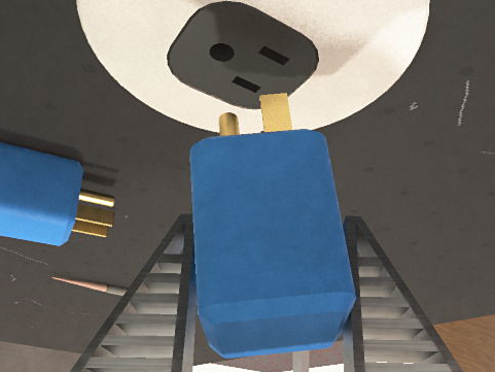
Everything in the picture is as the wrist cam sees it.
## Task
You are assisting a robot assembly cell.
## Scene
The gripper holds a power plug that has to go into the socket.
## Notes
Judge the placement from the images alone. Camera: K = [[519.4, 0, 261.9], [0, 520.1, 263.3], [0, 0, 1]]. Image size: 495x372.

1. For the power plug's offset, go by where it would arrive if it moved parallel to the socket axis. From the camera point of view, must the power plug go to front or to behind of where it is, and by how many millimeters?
To front, 2.8 mm
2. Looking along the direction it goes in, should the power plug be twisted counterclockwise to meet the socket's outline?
No.
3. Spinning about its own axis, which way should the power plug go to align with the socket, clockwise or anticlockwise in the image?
It should go clockwise.
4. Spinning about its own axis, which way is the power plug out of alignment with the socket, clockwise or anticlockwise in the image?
It's out anticlockwise.
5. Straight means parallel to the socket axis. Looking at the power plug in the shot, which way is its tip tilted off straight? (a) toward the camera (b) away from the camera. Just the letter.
b
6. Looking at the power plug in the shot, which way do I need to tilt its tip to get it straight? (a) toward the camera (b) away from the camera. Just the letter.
a
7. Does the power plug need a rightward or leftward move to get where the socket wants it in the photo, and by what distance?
Leftward, 2.8 mm
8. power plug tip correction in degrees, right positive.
6.6
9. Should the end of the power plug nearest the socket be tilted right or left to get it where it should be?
right
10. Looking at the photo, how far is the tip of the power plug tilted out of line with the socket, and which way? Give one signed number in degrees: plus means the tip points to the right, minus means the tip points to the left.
-6.6°
